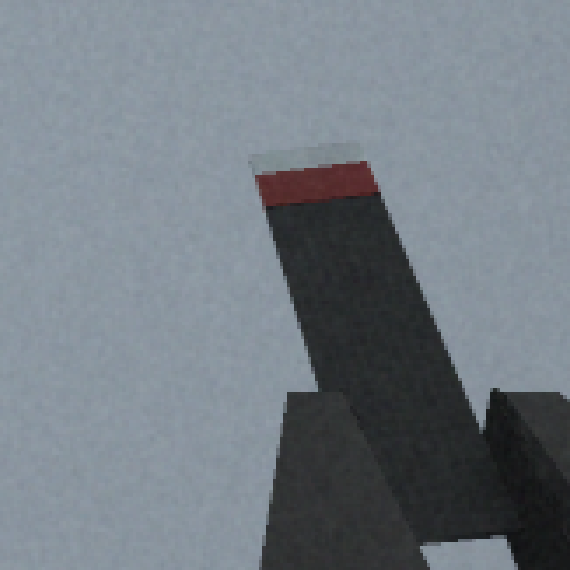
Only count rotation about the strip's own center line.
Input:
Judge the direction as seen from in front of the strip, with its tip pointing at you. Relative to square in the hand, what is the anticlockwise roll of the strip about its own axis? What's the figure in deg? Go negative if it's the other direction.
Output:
-9
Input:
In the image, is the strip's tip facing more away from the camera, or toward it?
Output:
Away
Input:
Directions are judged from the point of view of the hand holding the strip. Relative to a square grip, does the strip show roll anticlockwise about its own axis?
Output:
Yes
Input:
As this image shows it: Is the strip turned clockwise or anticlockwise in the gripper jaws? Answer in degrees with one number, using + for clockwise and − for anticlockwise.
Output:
-9
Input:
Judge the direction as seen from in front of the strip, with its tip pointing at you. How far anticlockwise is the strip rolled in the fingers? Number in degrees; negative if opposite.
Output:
-9
